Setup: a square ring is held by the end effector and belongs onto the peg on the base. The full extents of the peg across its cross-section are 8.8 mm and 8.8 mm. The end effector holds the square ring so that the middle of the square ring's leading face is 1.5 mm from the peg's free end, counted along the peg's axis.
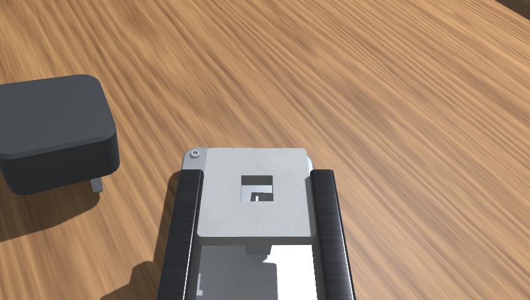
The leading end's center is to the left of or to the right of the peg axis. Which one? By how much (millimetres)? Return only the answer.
Left, 3 mm

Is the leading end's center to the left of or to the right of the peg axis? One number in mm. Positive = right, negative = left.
-3

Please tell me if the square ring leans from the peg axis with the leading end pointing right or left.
Right

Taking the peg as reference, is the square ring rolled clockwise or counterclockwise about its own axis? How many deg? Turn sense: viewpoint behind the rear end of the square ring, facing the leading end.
0 degrees
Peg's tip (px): (265, 201)
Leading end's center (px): (256, 197)
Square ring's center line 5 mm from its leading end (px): (256, 188)
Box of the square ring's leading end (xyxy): [198, 158, 314, 246]
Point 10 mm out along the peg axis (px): (268, 182)
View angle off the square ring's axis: 35 degrees
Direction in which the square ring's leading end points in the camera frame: [-0.02, 0.68, 0.73]
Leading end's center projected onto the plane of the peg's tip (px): (256, 200)
